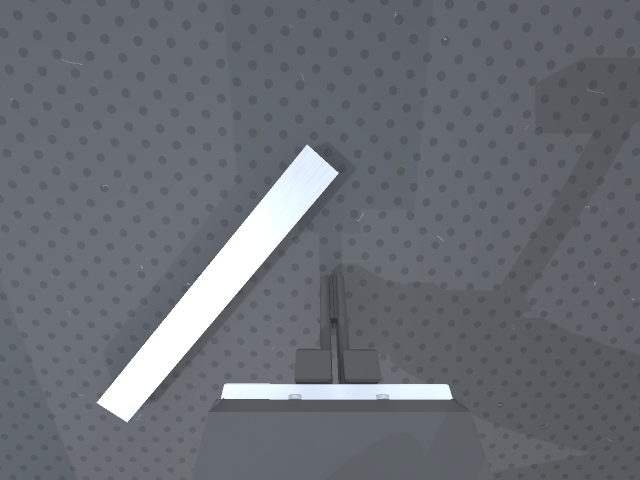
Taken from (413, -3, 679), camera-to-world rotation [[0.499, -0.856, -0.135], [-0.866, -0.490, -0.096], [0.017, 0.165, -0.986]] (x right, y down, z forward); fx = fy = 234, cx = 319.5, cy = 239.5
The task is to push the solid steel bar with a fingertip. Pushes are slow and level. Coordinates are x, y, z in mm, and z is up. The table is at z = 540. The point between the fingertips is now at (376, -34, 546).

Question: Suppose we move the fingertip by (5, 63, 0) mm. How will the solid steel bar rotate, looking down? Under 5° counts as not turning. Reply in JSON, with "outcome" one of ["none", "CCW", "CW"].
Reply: {"outcome": "CCW"}
